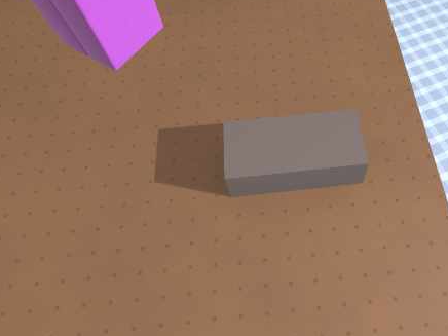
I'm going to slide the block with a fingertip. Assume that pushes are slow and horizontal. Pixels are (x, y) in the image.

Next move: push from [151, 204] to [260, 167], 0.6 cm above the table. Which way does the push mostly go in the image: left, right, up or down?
right

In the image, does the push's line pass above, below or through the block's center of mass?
Through it

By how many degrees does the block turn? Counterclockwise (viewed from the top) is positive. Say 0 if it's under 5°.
0
